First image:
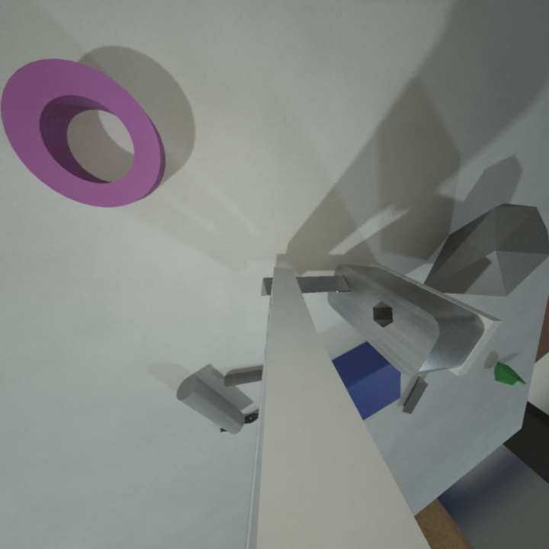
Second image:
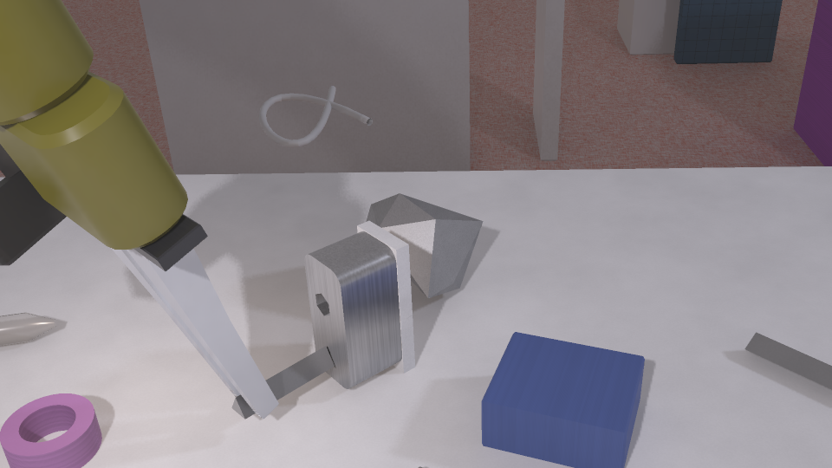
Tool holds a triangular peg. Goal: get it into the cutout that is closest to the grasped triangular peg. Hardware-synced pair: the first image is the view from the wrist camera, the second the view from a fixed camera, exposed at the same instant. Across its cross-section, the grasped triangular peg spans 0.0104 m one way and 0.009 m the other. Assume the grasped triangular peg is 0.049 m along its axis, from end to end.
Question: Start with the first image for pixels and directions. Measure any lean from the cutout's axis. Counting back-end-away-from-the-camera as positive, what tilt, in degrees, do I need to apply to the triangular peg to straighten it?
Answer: -2 degrees

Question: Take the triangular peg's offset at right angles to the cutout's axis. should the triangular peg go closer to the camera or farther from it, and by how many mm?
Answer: farther from the camera, 1 mm

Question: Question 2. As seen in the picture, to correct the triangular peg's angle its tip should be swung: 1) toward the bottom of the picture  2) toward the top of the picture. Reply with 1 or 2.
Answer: 1

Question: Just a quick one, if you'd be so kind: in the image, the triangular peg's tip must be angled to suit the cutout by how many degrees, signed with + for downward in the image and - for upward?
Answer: +5°
